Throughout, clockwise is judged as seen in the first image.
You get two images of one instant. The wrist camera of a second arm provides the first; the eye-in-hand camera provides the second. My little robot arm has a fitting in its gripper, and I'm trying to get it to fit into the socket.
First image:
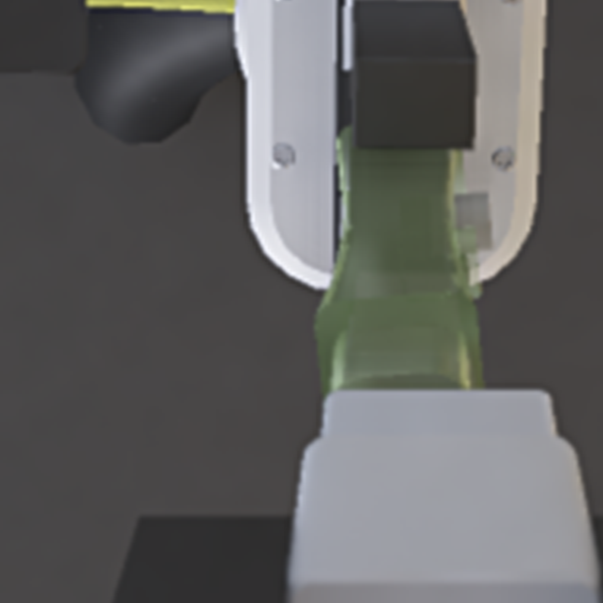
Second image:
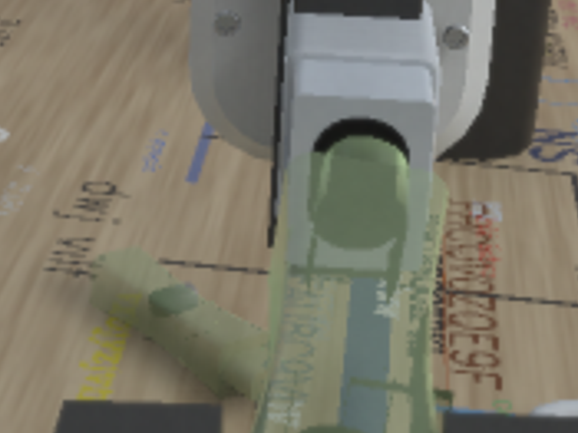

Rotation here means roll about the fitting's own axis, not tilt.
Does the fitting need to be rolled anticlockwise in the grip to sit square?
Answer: No

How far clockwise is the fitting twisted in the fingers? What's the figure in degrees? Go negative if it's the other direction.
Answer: -7
